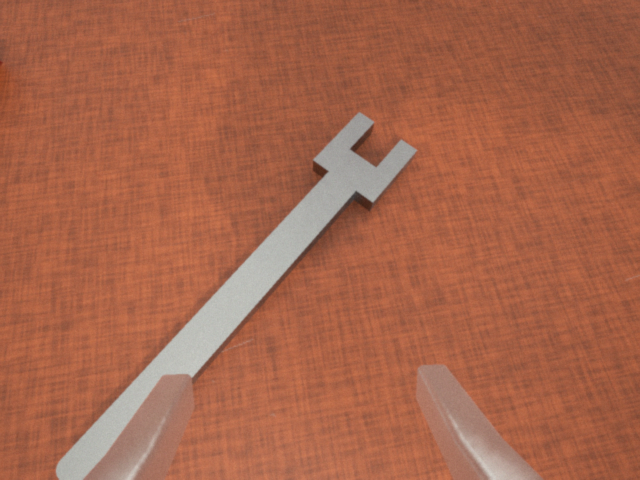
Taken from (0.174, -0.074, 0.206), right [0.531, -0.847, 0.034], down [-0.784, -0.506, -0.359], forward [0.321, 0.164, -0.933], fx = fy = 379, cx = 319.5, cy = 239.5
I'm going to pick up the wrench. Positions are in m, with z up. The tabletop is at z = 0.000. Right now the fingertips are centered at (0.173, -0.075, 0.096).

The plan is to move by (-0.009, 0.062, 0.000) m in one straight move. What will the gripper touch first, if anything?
Nothing

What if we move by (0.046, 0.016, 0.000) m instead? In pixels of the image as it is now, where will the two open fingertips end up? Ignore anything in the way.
(246, 228) and (436, 224)

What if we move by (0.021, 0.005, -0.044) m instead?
(248, 334) and (399, 329)

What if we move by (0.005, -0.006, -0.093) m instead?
(261, 388) and (381, 383)

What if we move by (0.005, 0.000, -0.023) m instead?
(222, 378) and (404, 371)

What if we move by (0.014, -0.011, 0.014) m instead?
(252, 366) and (500, 357)

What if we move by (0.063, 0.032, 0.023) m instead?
(223, 119) and (436, 117)

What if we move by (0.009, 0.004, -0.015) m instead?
(214, 358) and (405, 352)
